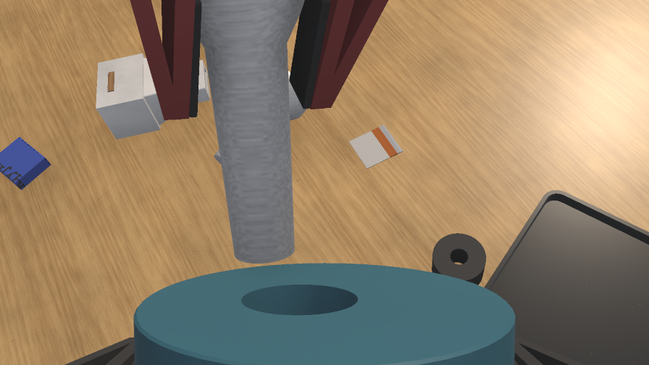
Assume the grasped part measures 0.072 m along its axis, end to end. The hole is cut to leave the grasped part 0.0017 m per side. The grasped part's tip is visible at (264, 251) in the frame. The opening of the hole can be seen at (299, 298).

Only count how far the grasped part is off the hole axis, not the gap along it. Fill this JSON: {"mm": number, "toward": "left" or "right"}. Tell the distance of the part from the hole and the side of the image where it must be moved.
{"mm": 6, "toward": "right"}
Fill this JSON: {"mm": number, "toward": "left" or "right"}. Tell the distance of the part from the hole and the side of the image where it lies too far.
{"mm": 6, "toward": "left"}
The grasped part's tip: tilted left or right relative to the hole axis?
Right
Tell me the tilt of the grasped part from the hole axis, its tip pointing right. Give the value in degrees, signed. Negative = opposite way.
4
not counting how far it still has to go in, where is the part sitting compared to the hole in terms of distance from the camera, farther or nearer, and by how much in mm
farther, 23 mm
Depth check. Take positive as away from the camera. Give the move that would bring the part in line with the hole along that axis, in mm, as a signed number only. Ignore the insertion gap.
-23
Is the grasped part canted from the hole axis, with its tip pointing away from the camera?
Yes
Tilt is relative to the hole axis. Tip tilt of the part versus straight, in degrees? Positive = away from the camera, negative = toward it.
+11°
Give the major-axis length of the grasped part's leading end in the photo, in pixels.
60 px
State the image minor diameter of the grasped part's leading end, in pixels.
22 px
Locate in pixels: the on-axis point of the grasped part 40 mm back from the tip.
(244, 30)
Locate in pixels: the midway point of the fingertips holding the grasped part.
(245, 98)
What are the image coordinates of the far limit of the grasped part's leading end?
(264, 241)
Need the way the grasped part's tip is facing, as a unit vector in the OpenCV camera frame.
[0.06, 0.96, 0.27]
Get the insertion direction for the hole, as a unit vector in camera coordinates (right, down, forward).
[0.00, 1.00, 0.08]
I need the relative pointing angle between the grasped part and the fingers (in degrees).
31°
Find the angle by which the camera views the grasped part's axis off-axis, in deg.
69°
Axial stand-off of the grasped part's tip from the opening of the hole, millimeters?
3 mm
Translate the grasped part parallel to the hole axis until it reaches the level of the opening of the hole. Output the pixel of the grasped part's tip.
(264, 266)
